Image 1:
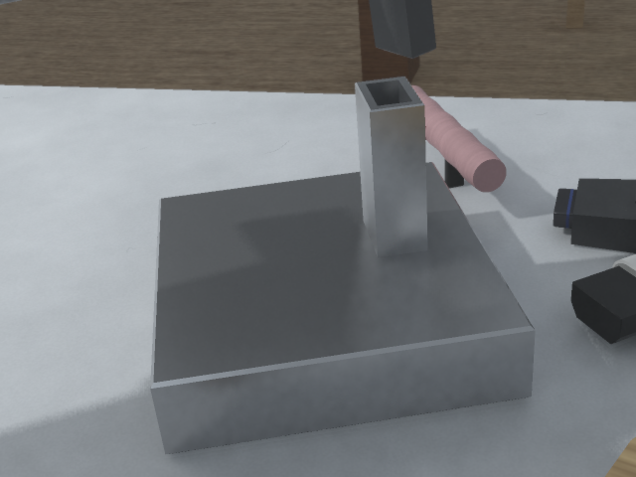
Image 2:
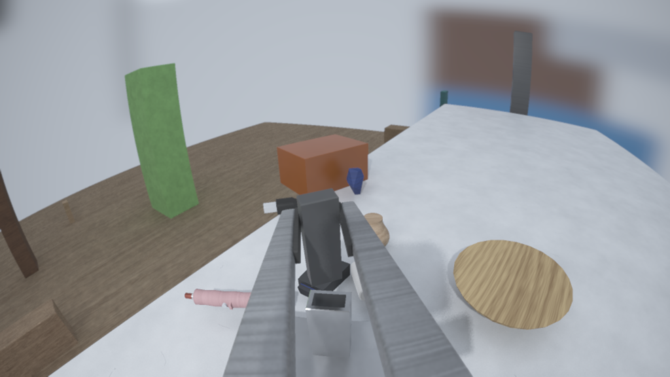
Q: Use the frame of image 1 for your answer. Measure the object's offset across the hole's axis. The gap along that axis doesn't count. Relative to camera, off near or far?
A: Far
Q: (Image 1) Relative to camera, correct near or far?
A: Near
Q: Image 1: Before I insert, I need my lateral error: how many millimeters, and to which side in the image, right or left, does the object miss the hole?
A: 5 mm, right
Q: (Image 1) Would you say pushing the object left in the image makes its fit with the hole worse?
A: No
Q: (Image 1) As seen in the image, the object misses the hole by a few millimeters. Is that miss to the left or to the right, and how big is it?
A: To the right, 5 mm
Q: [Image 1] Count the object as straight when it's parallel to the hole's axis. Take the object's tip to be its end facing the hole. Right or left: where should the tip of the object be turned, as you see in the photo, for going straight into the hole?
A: left
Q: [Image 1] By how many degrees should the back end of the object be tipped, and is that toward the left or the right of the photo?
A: 5°, toward the right.
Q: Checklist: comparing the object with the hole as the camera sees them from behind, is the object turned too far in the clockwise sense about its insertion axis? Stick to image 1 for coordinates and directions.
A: No
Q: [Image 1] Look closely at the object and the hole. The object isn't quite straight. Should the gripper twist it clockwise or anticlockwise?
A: clockwise
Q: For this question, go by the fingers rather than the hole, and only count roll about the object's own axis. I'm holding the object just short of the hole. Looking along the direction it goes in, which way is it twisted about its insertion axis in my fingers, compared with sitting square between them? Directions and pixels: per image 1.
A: Counterclockwise
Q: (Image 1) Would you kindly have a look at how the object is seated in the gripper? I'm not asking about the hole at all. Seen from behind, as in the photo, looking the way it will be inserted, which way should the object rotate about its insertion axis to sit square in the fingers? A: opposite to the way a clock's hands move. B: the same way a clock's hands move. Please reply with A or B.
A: B
